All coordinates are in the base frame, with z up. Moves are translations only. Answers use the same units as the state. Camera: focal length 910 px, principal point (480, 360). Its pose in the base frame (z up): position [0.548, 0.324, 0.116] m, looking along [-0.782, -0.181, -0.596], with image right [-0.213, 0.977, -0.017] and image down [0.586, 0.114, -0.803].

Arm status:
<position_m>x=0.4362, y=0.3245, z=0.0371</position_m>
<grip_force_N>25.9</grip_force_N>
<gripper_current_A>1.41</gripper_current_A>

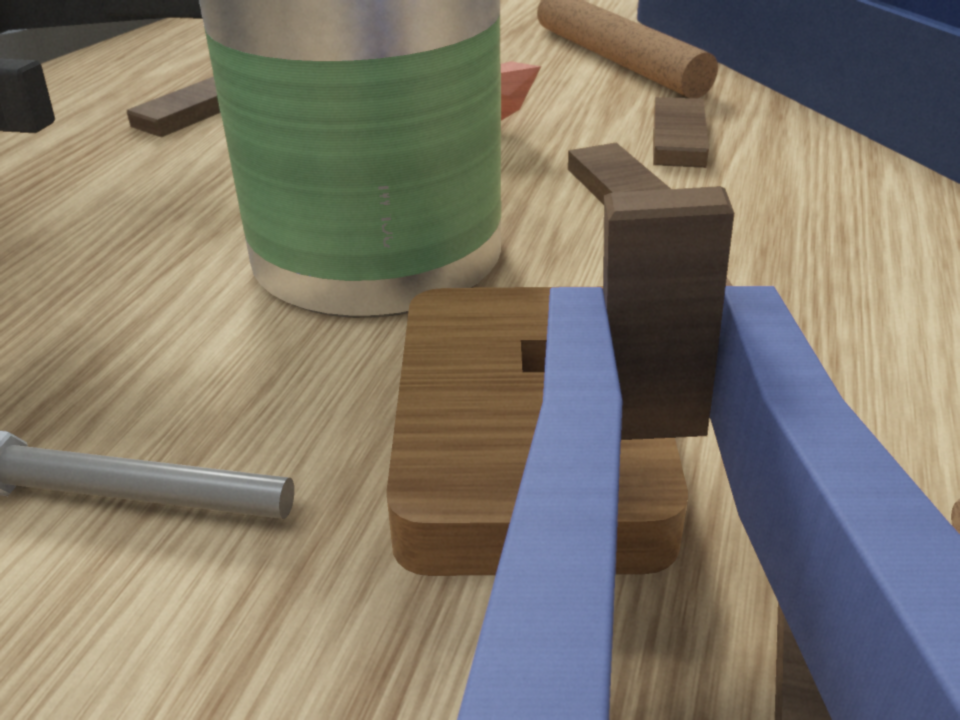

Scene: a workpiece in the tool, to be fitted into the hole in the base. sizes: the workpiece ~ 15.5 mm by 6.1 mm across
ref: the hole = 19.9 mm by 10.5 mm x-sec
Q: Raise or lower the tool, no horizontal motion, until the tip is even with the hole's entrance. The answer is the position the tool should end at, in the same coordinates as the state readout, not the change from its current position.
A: x=0.4362, y=0.3245, z=0.0272

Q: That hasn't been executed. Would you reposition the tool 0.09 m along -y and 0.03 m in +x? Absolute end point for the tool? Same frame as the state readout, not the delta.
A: x=0.4662, y=0.2345, z=0.0371
